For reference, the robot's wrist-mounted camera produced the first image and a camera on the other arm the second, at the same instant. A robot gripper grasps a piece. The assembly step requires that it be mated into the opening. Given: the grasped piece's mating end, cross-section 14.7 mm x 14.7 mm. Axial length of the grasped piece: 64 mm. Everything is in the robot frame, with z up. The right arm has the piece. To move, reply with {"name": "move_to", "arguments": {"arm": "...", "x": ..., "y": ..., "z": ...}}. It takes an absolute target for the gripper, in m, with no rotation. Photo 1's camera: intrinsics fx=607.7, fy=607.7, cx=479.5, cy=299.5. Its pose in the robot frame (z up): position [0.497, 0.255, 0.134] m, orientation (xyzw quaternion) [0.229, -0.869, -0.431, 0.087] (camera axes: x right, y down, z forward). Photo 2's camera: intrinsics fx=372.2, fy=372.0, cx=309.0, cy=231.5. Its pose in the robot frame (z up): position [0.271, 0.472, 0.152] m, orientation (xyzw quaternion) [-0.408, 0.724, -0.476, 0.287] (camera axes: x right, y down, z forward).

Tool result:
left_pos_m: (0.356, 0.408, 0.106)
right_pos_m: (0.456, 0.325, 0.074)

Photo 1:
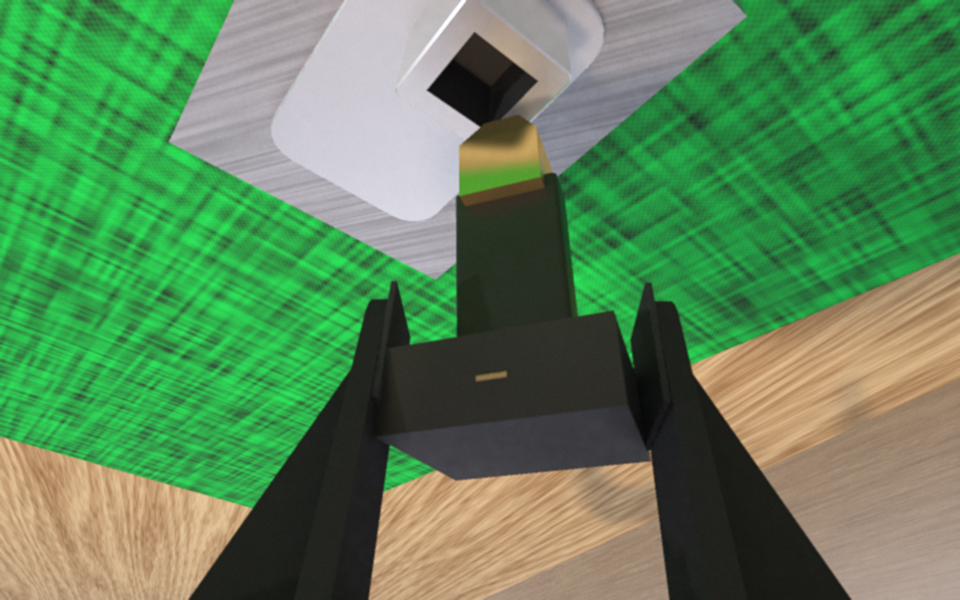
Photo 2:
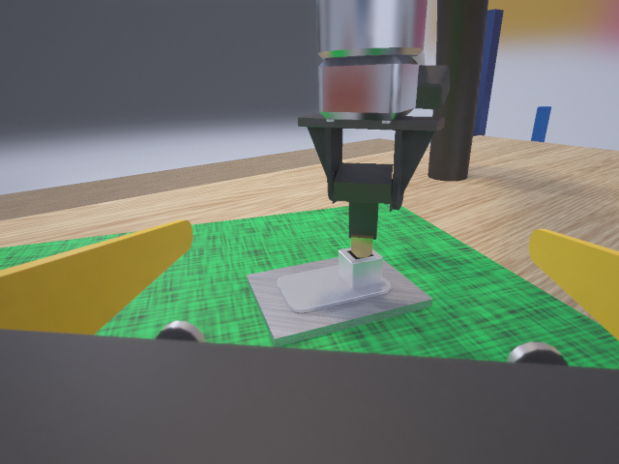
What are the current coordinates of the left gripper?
(0.356, 0.408, 0.106)
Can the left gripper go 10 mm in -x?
{"name": "move_to", "arguments": {"arm": "left", "x": 0.346, "y": 0.408, "z": 0.106}}
